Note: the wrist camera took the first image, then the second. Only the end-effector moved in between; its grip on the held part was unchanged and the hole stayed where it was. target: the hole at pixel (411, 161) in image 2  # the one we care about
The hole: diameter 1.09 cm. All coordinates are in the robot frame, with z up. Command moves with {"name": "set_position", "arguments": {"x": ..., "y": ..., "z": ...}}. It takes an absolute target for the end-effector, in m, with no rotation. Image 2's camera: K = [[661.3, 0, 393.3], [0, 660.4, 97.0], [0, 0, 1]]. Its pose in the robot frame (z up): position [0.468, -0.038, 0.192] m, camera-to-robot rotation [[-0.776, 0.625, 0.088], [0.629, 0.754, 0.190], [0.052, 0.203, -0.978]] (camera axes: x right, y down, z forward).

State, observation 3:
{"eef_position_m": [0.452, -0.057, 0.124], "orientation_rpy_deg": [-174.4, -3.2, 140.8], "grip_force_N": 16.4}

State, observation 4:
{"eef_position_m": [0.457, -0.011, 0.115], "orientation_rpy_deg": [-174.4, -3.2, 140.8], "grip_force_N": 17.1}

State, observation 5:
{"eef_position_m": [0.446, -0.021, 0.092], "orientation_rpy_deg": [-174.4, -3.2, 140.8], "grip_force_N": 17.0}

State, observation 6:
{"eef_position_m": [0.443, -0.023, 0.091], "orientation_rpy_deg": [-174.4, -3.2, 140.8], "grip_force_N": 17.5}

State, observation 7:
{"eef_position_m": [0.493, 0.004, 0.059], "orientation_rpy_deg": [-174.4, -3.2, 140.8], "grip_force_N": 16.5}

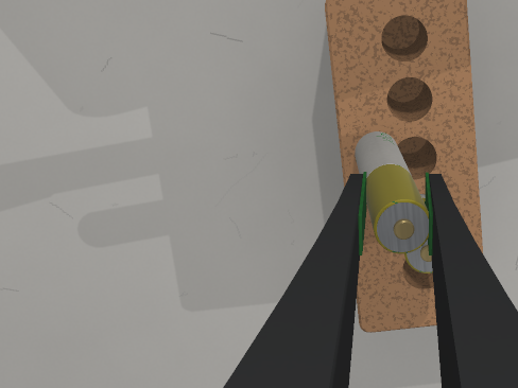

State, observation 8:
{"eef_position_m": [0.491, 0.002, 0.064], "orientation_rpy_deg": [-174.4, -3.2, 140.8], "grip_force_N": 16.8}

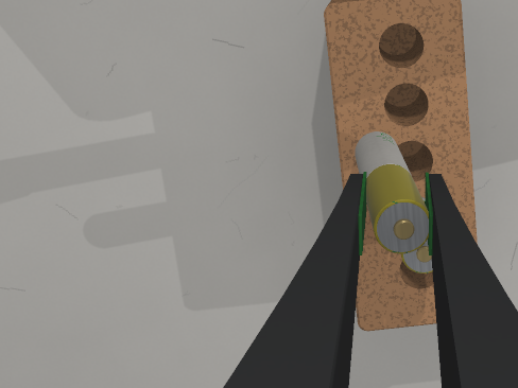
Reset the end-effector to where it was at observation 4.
{"name": "set_position", "arguments": {"x": 0.457, "y": -0.011, "z": 0.115}}
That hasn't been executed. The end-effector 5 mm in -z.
{"name": "set_position", "arguments": {"x": 0.491, "y": 0.002, "z": 0.059}}
